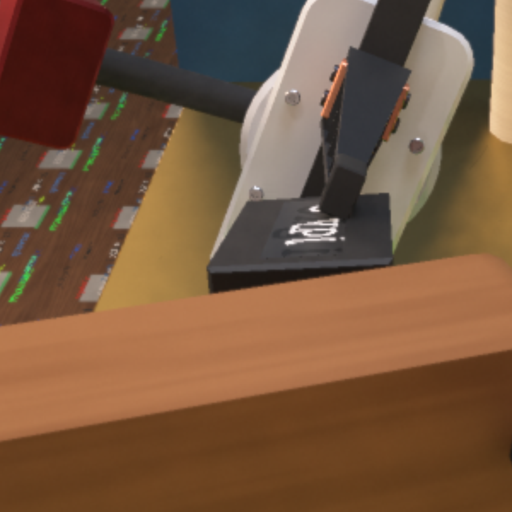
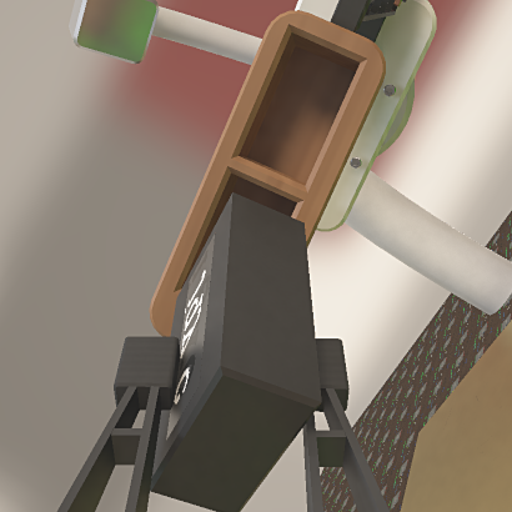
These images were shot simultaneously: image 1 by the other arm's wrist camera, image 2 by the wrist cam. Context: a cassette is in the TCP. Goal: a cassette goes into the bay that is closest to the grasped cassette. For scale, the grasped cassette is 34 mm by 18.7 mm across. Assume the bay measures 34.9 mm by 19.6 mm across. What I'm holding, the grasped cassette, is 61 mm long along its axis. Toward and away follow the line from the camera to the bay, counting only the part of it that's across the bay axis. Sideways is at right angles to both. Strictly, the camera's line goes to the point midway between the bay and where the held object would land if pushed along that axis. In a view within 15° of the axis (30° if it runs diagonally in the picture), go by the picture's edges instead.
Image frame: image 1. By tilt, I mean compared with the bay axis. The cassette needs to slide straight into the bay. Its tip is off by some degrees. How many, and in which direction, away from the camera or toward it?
24 degrees, toward the camera.

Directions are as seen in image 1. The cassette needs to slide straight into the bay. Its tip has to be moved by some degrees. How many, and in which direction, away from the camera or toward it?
24 degrees, away from the camera.

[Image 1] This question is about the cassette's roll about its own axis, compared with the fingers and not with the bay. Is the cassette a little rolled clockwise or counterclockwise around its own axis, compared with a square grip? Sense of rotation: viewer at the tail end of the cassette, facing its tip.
clockwise

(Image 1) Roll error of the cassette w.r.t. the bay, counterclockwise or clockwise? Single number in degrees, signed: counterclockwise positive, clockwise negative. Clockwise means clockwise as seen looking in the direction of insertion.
-3

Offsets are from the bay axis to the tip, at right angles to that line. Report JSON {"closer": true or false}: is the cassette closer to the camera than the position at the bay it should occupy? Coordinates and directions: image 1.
{"closer": false}

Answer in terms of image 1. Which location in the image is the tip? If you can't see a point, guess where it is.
(301, 312)

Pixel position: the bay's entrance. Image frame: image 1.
(333, 354)

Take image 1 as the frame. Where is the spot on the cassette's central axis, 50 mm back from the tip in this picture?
(317, 244)

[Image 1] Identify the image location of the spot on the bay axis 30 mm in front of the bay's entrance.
(280, 265)

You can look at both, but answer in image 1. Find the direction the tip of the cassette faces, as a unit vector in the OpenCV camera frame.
[-0.12, 0.29, -0.95]

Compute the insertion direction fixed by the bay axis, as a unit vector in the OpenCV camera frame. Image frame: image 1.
[0.27, 0.51, -0.82]

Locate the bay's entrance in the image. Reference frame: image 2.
(237, 247)

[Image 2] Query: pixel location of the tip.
(238, 259)

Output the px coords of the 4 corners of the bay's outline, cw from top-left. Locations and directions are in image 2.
(230, 172), (297, 203), (244, 319), (179, 290)

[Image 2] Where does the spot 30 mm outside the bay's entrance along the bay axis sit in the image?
(220, 261)

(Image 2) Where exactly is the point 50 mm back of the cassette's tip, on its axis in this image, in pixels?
(231, 407)

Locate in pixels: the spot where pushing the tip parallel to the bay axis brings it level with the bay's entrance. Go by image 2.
(246, 252)

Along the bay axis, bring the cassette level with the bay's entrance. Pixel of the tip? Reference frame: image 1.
(333, 367)
